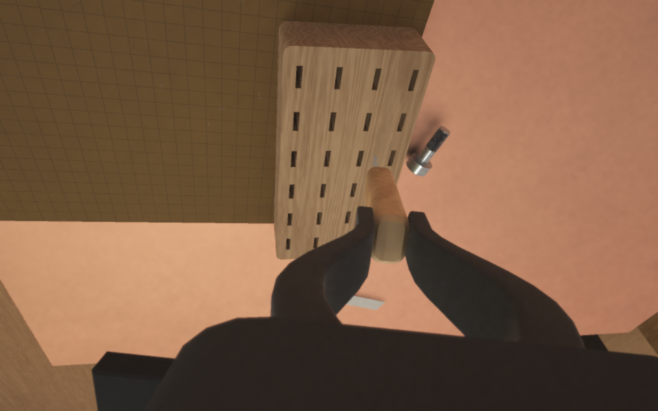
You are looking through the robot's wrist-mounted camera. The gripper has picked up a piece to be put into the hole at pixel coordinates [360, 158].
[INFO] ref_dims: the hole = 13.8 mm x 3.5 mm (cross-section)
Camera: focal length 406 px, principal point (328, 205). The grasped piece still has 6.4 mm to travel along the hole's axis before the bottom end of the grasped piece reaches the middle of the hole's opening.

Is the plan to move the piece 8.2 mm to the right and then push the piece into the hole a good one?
Not yet. That move goes the wrong way. Tilt the piece's tail end 2.7 deg to the right and 27.9 deg away from the viewer, pivoting on its tip. Move the piece 8.2 mm to the left. Then push it straight in.
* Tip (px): (373, 160)
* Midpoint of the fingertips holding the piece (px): (388, 227)
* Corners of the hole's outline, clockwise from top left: (359, 150), (364, 150), (360, 166), (355, 166)
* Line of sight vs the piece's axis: 14.1 deg
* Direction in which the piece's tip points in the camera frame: [0.05, -0.34, 0.94]
